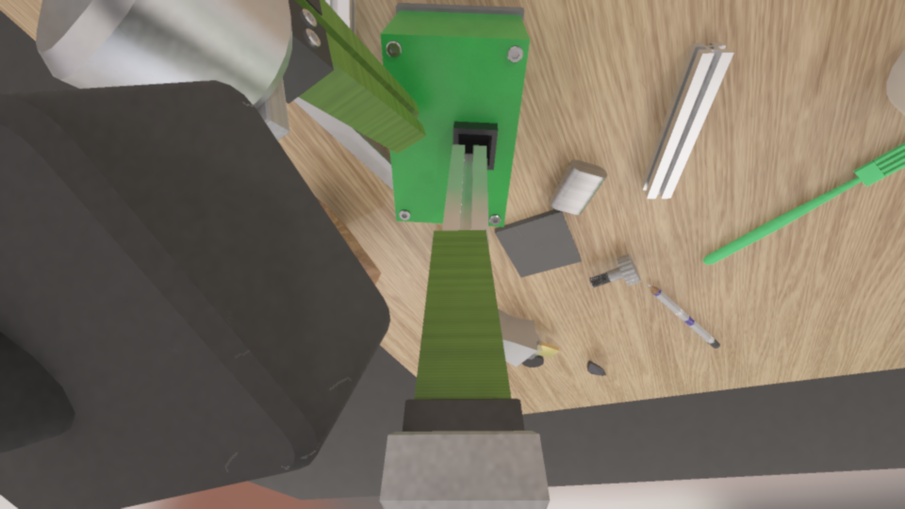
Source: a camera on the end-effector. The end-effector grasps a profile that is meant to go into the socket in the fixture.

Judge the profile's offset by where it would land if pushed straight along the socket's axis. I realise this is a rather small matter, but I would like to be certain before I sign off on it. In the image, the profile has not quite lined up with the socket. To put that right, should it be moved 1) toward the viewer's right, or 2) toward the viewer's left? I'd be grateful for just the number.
1
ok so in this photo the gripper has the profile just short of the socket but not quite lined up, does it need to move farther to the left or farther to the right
farther to the right
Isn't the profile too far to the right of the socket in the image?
No
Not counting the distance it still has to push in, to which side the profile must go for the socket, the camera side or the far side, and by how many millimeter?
To the camera side, 1.3 mm.
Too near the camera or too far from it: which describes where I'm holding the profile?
Too far from it.
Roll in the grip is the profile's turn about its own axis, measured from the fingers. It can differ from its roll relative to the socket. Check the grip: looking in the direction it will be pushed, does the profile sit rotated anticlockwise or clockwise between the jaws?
It sits rotated clockwise between the jaws.
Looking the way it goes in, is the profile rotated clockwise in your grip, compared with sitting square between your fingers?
Yes
